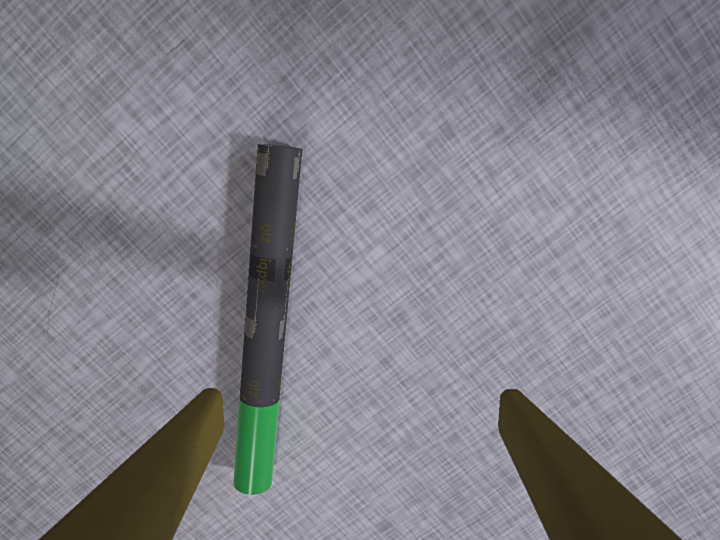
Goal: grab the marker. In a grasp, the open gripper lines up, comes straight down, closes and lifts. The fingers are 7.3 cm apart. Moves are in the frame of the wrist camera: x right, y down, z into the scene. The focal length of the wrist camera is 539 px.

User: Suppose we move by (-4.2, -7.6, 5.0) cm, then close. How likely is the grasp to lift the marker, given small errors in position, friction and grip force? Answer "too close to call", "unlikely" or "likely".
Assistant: too close to call
